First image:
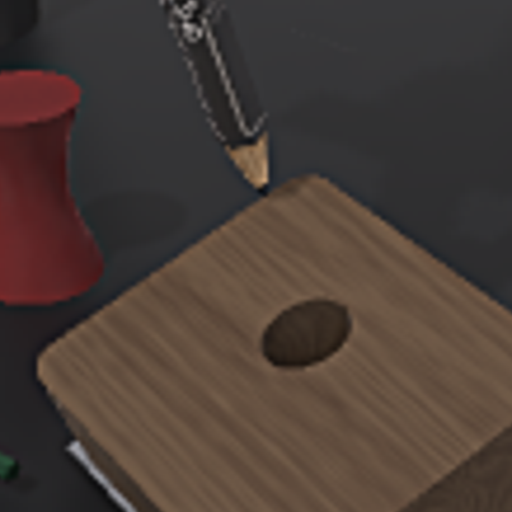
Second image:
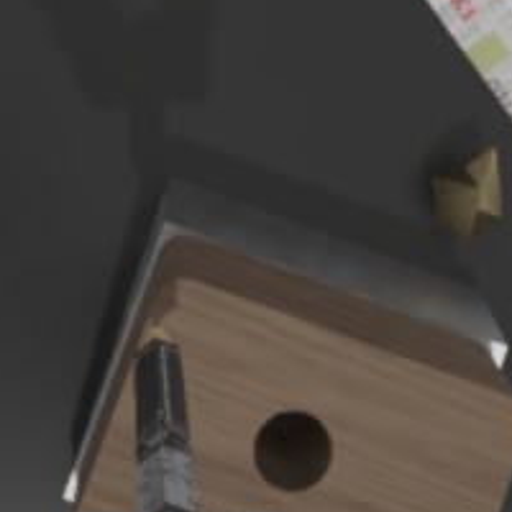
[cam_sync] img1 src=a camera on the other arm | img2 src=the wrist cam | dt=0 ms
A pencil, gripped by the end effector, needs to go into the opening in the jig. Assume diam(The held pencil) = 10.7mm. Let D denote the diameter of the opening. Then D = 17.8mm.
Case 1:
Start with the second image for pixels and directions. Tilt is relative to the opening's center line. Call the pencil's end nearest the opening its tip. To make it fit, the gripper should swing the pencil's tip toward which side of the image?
Right

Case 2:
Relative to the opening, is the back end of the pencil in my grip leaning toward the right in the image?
Yes

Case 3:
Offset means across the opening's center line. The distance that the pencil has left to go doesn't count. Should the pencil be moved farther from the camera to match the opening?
Yes

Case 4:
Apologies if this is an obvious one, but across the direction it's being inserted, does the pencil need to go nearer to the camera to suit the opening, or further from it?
further

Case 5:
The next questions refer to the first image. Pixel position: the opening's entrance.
(306, 333)

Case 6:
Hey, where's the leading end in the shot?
(265, 196)

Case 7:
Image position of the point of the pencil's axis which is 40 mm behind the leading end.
(206, 37)

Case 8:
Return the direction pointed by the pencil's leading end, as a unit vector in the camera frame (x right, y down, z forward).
[0.22, 0.70, 0.68]

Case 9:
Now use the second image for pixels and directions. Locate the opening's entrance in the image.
(292, 450)

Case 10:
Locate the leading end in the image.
(155, 324)

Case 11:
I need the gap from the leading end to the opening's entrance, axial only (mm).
1.4 mm

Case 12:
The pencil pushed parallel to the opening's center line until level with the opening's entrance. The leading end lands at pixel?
(156, 321)

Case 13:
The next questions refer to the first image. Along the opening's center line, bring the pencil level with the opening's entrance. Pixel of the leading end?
(267, 201)
